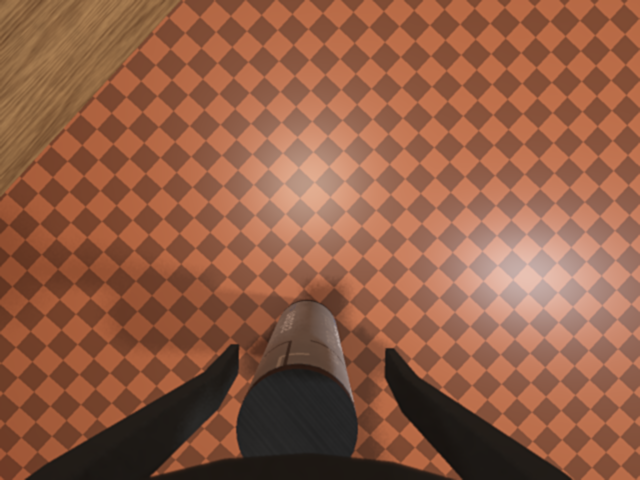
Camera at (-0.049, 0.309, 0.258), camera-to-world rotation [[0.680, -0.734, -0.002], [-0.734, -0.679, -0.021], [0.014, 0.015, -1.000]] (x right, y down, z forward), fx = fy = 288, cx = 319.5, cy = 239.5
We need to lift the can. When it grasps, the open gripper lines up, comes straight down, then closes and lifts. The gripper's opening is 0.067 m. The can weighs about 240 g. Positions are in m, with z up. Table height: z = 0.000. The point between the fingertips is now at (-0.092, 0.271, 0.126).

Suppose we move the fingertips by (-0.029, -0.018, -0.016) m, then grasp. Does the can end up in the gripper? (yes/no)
yes

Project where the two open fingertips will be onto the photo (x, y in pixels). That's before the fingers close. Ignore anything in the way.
(235, 411) and (365, 413)

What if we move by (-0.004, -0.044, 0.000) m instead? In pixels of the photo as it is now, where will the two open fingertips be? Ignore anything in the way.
(304, 429) and (448, 432)

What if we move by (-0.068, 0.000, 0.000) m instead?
(137, 469) and (284, 471)

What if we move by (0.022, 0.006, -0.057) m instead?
(278, 290) and (379, 293)

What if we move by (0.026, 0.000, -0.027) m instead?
(283, 304) and (404, 307)

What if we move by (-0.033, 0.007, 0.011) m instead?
(166, 417) and (326, 420)

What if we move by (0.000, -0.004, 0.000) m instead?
(245, 365) and (391, 368)

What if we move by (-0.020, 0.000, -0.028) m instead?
(228, 364) and (348, 366)
